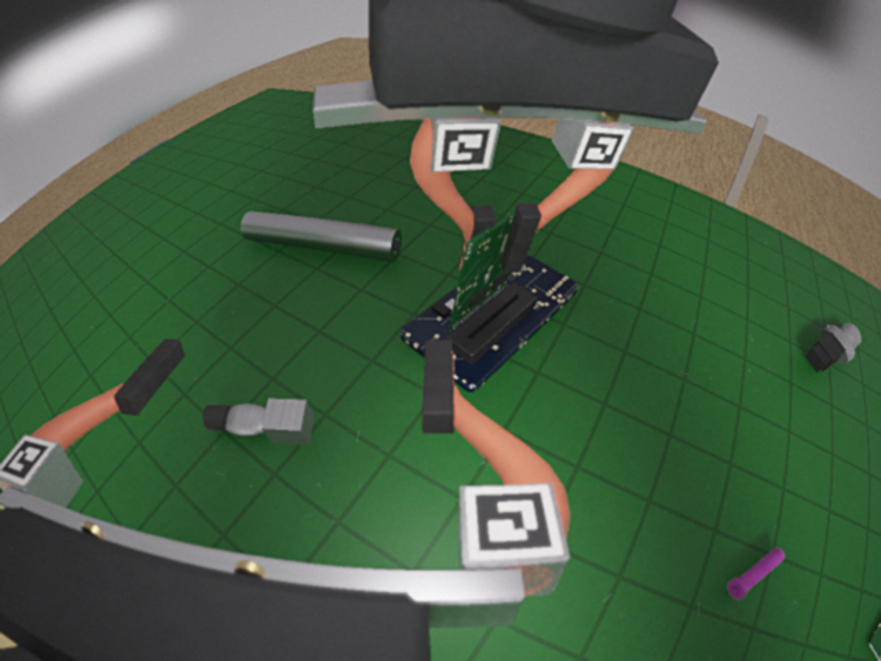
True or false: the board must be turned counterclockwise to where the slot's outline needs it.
True

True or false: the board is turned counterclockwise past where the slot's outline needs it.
False

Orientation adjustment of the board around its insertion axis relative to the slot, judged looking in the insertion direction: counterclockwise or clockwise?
counterclockwise

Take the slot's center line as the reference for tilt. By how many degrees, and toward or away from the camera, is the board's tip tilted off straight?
10 degrees, away from the camera.

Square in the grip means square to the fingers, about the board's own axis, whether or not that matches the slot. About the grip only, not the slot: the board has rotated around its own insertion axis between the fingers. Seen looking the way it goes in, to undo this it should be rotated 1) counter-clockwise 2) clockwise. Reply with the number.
2

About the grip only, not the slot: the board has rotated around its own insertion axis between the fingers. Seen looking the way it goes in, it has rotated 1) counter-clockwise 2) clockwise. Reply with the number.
1

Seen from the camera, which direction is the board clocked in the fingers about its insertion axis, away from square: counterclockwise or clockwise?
counterclockwise

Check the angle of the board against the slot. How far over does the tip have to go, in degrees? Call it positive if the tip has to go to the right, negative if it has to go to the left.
+7°

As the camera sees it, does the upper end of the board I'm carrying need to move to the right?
No

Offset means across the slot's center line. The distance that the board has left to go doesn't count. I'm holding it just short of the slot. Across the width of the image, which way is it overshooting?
To the left.
